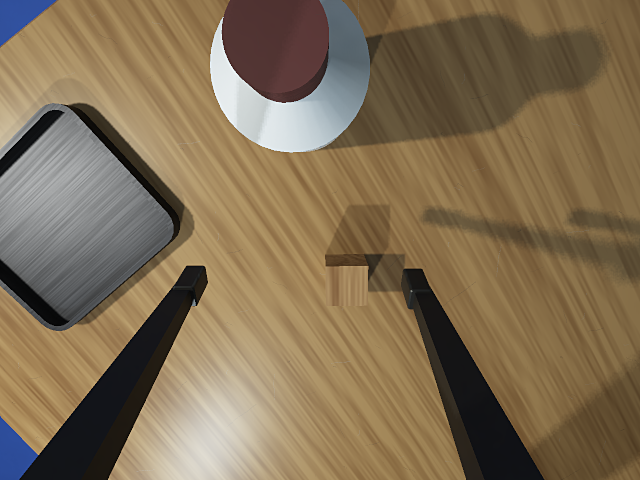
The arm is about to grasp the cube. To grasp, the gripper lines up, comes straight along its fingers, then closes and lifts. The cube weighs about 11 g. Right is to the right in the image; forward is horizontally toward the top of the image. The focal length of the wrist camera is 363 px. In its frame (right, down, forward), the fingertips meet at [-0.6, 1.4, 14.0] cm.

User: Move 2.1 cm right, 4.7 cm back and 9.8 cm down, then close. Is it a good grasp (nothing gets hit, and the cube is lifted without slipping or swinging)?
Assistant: Yes

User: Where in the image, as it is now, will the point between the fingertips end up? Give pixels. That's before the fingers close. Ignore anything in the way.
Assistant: [343, 292]

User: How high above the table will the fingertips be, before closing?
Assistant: 1.2 cm
